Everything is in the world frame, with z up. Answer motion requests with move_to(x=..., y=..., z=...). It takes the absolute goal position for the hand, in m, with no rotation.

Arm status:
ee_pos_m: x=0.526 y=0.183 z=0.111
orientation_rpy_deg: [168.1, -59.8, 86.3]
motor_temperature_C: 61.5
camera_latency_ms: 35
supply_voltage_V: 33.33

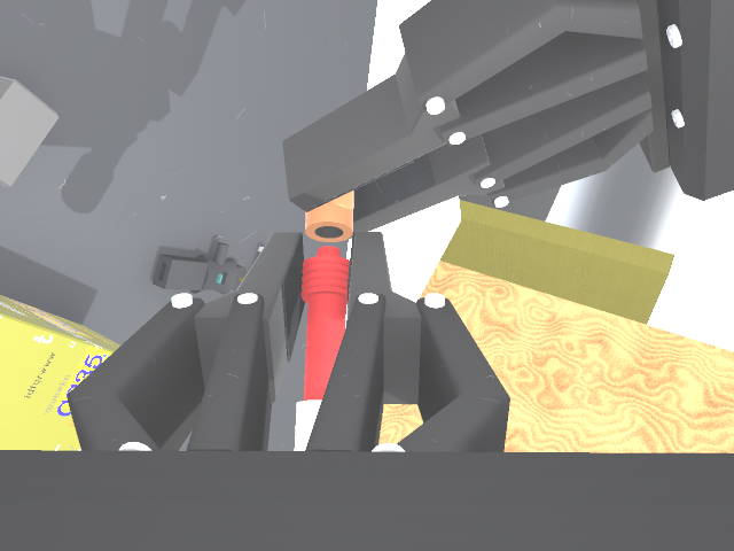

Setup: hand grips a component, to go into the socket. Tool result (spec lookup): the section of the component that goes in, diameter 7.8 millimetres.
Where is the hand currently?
x=0.526 y=0.183 z=0.111
